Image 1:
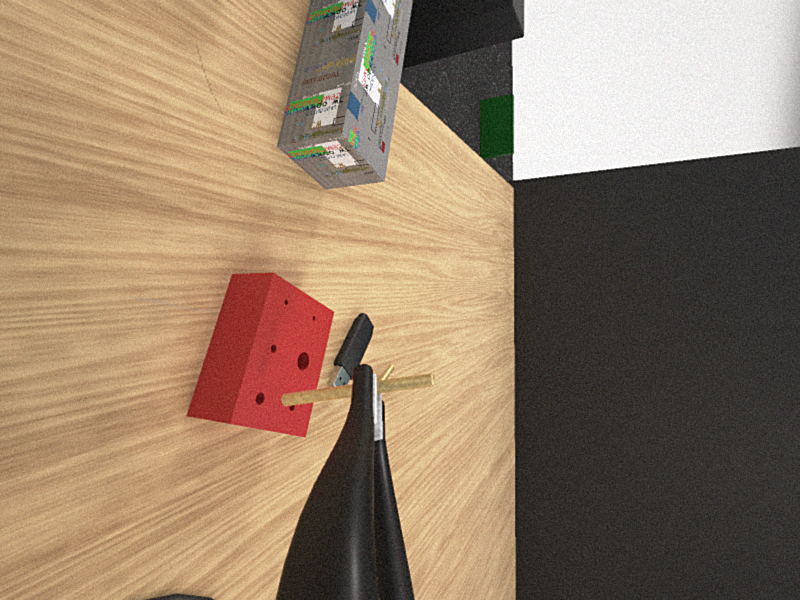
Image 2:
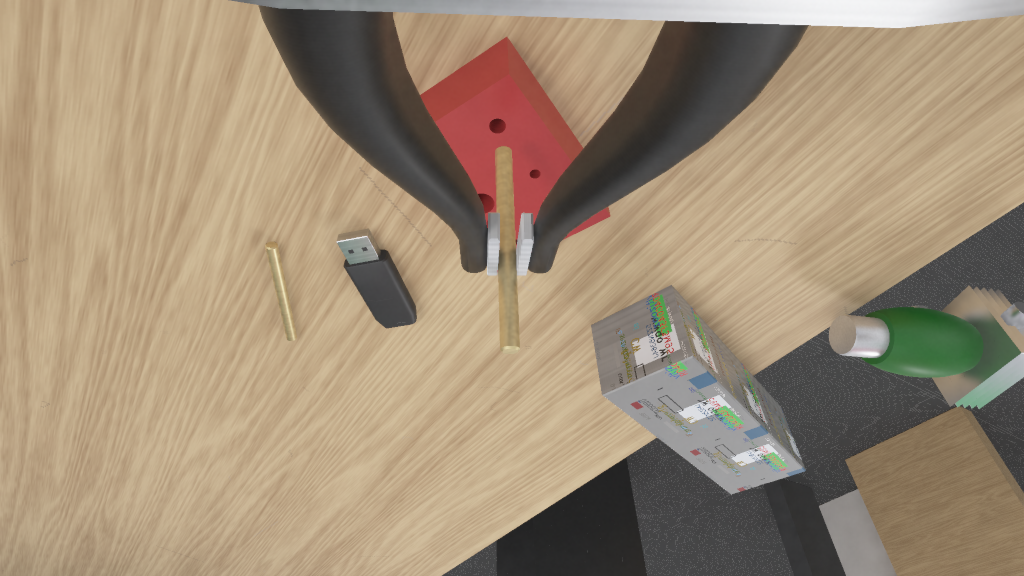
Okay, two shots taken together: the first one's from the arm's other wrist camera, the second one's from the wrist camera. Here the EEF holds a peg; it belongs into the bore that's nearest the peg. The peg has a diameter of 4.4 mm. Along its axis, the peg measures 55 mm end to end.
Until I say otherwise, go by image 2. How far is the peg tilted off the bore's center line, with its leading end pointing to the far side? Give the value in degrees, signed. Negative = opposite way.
-17
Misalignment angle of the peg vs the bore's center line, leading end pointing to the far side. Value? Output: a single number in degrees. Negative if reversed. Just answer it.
-17
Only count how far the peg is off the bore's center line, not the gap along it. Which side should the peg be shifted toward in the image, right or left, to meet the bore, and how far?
Left, 1.4 mm
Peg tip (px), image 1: [283, 400]
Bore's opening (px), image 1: [260, 398]
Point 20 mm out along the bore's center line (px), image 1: [302, 404]
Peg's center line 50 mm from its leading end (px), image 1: [418, 381]
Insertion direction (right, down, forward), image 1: [-0.90, 0.00, 0.44]
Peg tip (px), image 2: [503, 150]
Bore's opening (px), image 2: [497, 126]
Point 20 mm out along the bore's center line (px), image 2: [498, 169]
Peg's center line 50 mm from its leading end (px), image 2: [509, 328]
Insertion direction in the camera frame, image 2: [-0.04, -0.73, 0.69]
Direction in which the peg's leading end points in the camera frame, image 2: [-0.04, -0.90, 0.44]
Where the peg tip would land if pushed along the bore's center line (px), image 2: [502, 125]
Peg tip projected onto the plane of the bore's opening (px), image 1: [258, 396]
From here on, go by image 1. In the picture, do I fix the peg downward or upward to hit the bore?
Fix it downward in the picture.
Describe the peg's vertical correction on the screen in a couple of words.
Move it down
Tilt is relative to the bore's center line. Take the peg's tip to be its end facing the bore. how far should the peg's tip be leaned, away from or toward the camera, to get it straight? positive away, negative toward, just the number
+11°
